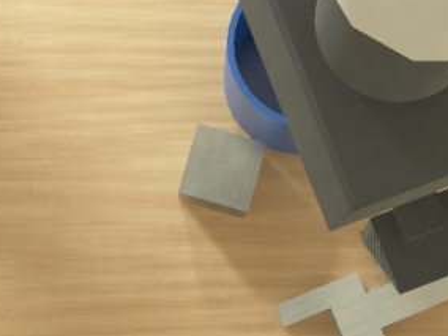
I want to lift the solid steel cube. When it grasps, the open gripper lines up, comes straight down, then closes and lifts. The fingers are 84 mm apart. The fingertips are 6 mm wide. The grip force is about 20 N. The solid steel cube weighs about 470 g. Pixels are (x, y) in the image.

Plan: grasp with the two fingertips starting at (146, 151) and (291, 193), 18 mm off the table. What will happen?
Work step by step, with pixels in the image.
Way in: clear.
The fingers overlap it by 21 mm from their tips.
Width at the pads: 38 mm
Once gripped, the pads press on it head-on.
Weight: about 470 g
Center of mass: (222, 172), 1 mm horizontally from the middle of where it's gripped
The pads can hold that.
Answer: It's held firmly, and lifts cleanly.
